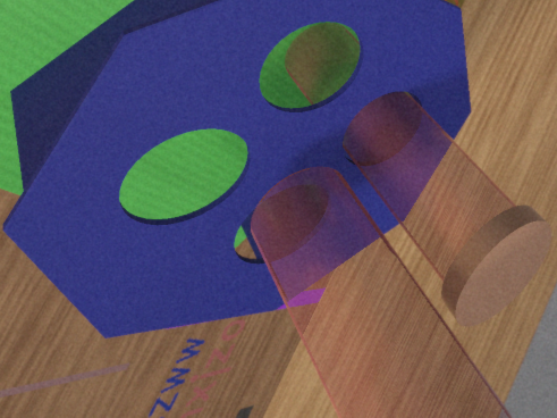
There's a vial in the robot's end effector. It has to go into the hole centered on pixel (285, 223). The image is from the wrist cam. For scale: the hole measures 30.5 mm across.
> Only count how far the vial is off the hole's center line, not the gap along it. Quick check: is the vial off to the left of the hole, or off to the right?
It's off to the right.
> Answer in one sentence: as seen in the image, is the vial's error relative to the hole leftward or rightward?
Its error is rightward.
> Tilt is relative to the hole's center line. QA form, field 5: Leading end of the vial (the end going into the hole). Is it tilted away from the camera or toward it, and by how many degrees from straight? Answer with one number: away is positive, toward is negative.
3°
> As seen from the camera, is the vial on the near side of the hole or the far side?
near
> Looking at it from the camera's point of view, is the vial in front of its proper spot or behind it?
front
